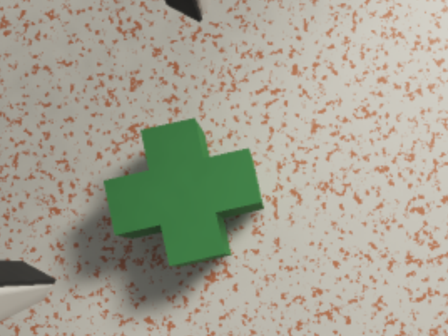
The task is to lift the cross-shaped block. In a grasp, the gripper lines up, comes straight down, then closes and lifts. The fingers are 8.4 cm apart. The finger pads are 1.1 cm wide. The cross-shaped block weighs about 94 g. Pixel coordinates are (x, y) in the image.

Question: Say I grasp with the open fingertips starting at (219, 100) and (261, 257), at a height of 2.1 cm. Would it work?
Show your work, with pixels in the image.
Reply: Way in: clear.
The fingers overlap it by 1.2 cm from their tips.
Width at the pads: 2.7 cm
Once gripped, the pads press on it head-on.
Weight: about 94 g
Center of mass: (188, 195), 2.9 cm horizontally from the middle of where it's gripped
The pads can hold that.
Answer: Yes.
